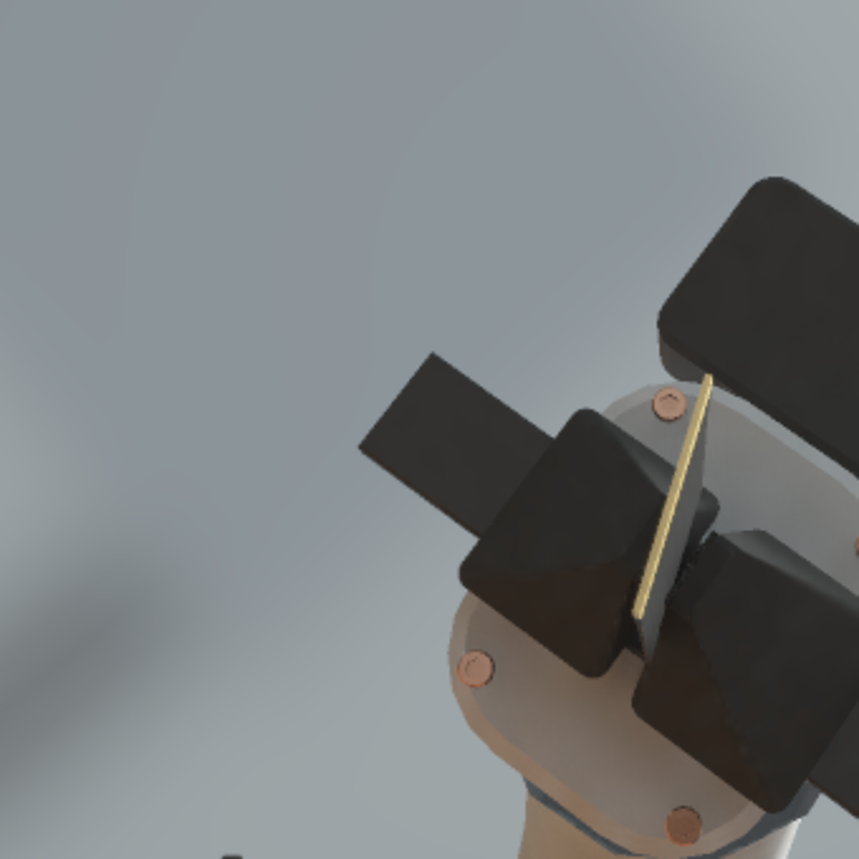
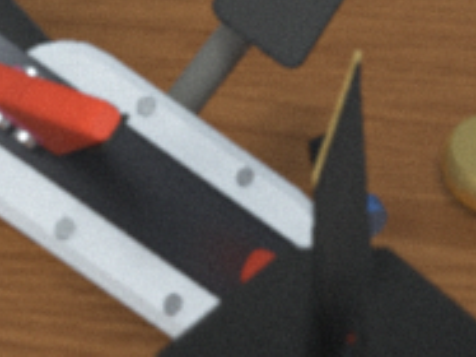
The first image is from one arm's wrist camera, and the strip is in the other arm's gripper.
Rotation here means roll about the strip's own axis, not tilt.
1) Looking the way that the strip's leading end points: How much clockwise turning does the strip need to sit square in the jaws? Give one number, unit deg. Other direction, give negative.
-19

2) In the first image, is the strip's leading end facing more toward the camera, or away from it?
Toward

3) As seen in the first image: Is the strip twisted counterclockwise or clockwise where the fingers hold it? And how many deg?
Counterclockwise, 19°

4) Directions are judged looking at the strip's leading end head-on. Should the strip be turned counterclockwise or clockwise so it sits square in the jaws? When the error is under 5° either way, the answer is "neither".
Clockwise
